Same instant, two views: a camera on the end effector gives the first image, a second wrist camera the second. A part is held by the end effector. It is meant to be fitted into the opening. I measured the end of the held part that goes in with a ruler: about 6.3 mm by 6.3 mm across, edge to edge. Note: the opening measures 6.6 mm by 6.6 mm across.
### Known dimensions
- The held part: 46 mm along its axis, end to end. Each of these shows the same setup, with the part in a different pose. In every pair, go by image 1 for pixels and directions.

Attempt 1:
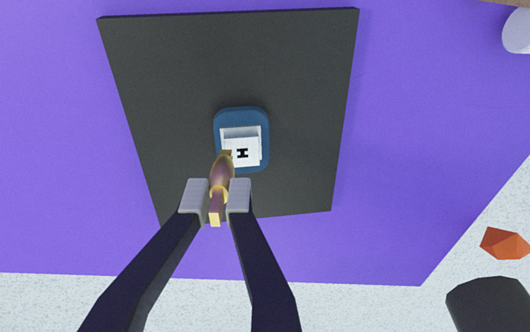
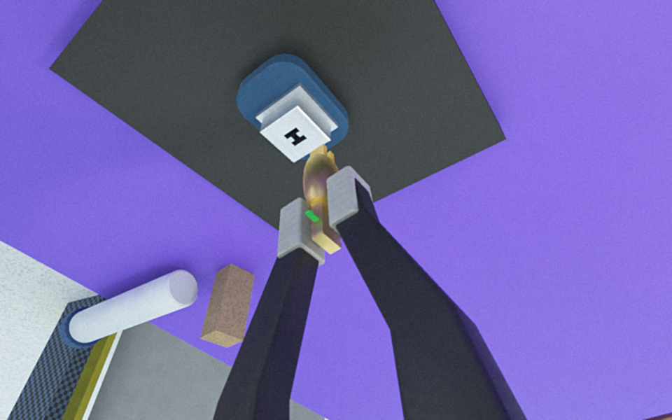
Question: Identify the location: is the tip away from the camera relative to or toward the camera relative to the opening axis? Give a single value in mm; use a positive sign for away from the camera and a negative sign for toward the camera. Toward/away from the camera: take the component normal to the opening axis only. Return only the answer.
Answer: -6.2
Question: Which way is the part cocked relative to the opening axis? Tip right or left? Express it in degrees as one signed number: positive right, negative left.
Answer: +7
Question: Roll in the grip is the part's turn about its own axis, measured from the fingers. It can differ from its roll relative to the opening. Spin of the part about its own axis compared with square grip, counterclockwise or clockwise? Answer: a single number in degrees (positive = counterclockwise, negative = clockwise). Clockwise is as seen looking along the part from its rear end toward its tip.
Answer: 0
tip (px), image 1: [226, 153]
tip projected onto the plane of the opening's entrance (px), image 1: [226, 144]
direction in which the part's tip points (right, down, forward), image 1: [0.00, -0.61, 0.79]
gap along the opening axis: 9.6 mm

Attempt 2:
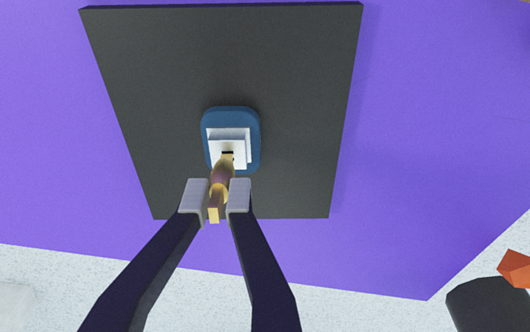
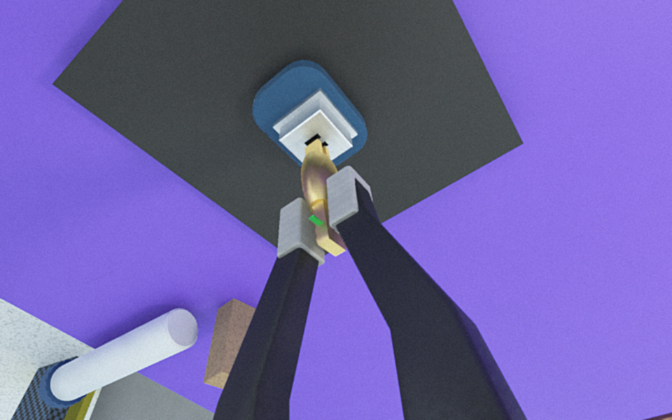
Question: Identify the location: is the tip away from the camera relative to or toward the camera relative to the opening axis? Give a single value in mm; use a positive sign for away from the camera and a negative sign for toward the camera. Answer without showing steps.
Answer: -0.1
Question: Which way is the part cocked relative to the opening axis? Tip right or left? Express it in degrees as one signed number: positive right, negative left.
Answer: +2
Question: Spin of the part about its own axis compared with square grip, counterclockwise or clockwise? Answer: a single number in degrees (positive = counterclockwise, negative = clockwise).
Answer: 0
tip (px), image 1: [227, 158]
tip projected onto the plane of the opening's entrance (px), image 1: [228, 155]
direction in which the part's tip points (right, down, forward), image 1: [0.01, -0.52, 0.86]
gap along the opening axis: 2.7 mm

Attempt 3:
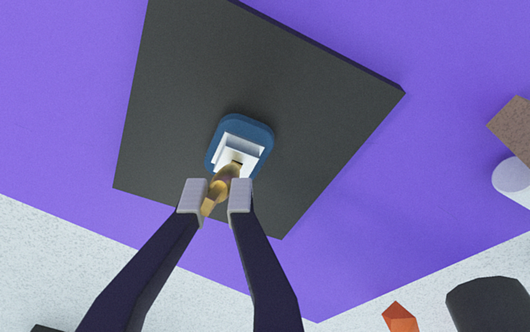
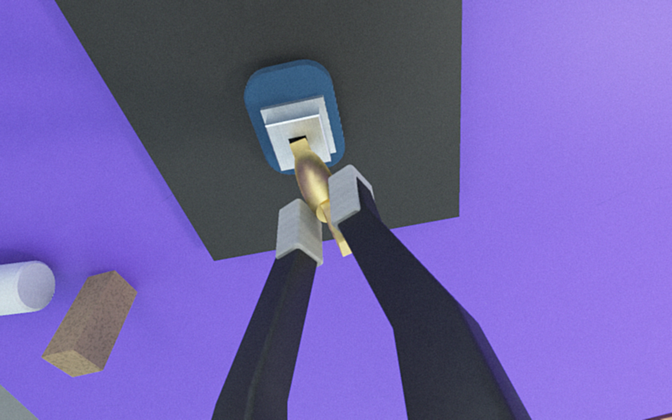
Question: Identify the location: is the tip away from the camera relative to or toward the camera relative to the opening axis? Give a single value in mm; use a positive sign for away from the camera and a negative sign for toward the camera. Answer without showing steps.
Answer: 0.0
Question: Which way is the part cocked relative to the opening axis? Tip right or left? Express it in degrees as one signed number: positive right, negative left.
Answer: +11
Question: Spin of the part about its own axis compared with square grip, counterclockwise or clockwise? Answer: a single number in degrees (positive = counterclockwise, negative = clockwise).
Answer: -27
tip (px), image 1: [235, 167]
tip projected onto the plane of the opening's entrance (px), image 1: [235, 165]
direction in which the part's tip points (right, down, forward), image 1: [0.16, -0.34, 0.93]
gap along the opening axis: 1.7 mm

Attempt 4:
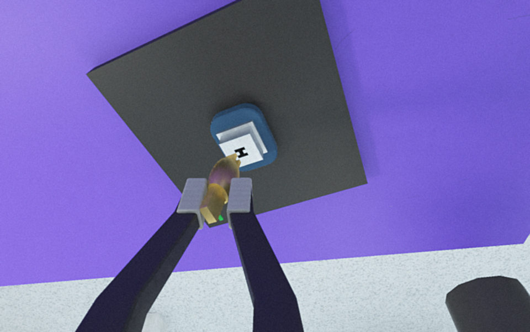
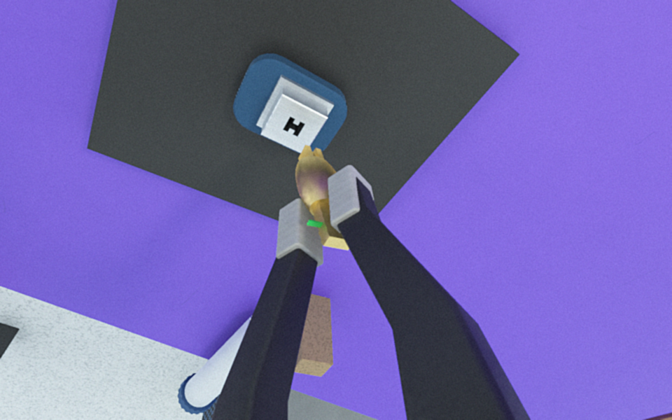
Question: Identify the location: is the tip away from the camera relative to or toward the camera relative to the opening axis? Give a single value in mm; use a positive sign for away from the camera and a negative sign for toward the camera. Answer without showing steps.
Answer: -5.5
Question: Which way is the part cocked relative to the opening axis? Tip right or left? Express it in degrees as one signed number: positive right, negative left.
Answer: +9
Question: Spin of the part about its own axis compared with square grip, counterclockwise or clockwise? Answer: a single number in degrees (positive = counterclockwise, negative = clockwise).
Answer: +24
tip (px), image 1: [233, 159]
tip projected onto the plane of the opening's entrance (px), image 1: [235, 144]
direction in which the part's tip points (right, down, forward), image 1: [0.14, -0.51, 0.85]
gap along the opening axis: 14.3 mm

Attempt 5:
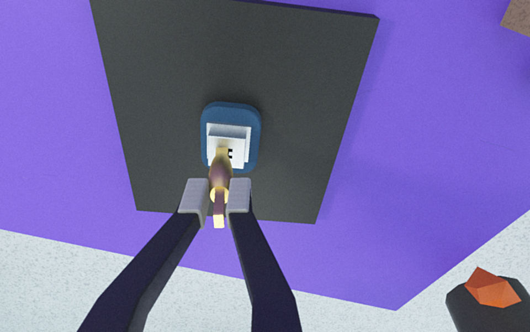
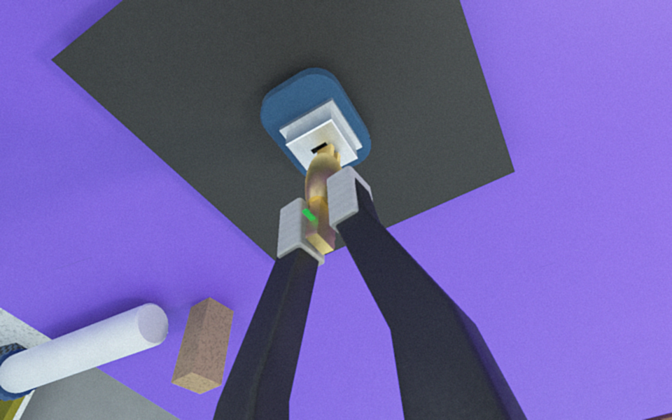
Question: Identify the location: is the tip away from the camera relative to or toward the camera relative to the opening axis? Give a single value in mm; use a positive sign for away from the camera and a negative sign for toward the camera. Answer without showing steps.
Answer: -0.9
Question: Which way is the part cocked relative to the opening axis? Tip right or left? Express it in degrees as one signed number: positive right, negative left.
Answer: -5
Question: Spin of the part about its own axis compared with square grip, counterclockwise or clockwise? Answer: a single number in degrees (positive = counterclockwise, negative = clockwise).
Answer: -4
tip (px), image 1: [222, 151]
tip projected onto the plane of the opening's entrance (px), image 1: [222, 151]
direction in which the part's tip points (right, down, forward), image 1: [-0.08, -0.66, 0.75]
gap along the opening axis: 0.6 mm
